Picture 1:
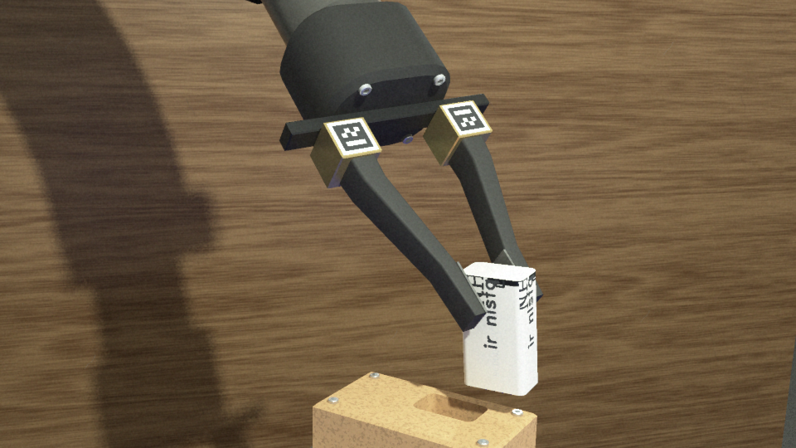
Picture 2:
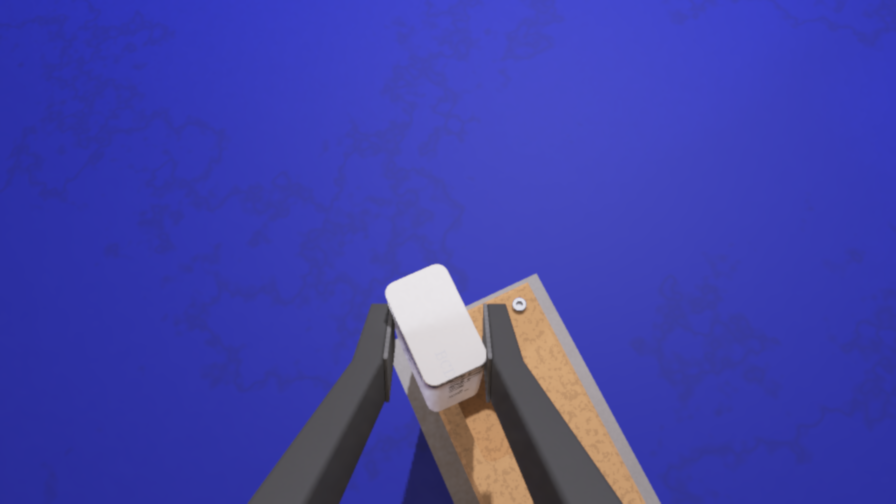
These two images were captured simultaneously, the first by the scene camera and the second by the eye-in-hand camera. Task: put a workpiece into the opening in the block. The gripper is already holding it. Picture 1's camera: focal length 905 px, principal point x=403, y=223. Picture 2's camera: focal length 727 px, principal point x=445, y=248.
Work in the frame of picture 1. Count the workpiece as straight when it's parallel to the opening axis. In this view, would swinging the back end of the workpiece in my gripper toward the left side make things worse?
Yes
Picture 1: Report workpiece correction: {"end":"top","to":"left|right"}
{"end":"top","to":"right"}
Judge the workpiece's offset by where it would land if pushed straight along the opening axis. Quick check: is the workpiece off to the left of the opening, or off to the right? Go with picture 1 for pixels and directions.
It's off to the right.
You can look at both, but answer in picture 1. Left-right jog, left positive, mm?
18.0 mm
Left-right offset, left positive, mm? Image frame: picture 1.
-18.0 mm
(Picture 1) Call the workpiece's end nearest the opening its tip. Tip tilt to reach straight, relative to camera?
2.4° toward the camera.
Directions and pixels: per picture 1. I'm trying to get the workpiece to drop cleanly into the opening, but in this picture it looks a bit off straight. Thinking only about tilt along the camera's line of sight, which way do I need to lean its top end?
Away from the camera
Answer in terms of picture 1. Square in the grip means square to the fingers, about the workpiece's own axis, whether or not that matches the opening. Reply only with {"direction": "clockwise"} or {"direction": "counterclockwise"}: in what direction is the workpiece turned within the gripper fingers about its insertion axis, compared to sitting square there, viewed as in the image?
{"direction": "counterclockwise"}
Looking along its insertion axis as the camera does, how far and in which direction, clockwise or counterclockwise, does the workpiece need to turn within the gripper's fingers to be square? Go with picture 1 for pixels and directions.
It needs to turn 24.8° clockwise in the fingers.
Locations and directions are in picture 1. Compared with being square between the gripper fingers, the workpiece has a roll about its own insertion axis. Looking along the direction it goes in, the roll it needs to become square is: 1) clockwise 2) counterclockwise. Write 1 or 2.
1
